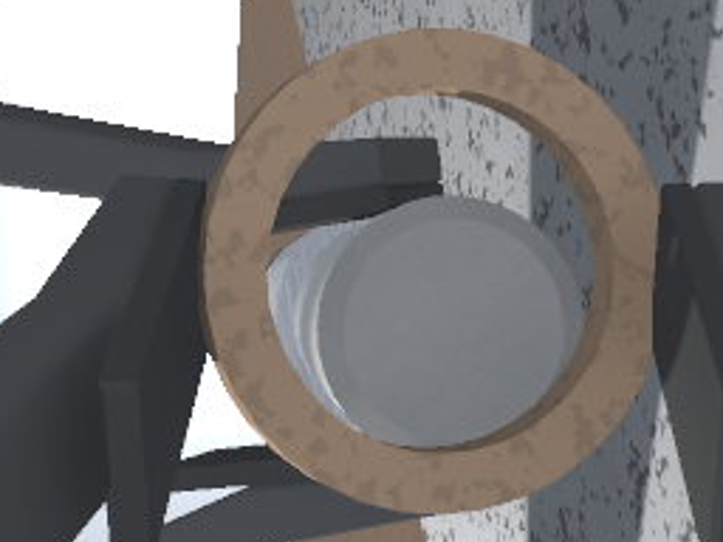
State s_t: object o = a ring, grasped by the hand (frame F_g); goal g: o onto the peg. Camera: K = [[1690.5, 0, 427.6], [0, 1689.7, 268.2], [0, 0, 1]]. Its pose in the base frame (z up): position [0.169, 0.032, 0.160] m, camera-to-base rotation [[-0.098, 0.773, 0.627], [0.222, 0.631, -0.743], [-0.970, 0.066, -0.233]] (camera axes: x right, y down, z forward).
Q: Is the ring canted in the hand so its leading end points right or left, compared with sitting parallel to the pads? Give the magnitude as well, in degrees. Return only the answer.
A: 17° left
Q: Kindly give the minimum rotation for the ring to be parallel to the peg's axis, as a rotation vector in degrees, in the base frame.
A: [8, 6, 1]
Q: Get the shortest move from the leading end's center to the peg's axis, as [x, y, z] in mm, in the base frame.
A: [3.5, 3.3, -2.3]
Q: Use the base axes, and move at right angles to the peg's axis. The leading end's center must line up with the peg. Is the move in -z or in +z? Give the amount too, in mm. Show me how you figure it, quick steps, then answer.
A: Move right ≈ 2.7 mm, along [-0.02, 0.13, -0.99]
Move down in the image ≈ 4.7 mm, along [0.77, 0.64, 0.07]
z: 2.7 × -0.99 + 4.7 × 0.07 = -2.3 mm
Final answer: 2.3 mm -z
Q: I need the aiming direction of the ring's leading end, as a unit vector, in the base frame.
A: [0.63, -0.78, 0.06]
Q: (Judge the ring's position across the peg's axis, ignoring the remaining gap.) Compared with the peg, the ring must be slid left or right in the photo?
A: Right
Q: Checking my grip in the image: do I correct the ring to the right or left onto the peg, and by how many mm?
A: Right, 2.7 mm
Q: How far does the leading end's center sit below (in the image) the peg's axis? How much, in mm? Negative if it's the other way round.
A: -4.7
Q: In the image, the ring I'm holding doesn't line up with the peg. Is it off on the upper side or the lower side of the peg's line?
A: upper
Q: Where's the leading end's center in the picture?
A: (429, 271)
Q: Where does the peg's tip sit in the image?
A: (455, 330)
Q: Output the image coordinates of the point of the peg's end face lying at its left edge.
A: (343, 330)
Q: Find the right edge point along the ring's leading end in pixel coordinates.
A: (645, 271)
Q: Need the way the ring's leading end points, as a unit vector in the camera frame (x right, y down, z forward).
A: [-0.29, 0.00, 0.96]
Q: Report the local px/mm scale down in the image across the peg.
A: 12.6
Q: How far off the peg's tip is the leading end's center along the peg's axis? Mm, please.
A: Unclear from nearly end-on: probably 0 to 8 mm. A side view would help.
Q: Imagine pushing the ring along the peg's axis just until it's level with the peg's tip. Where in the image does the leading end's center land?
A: (421, 271)
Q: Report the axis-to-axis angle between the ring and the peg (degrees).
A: 10
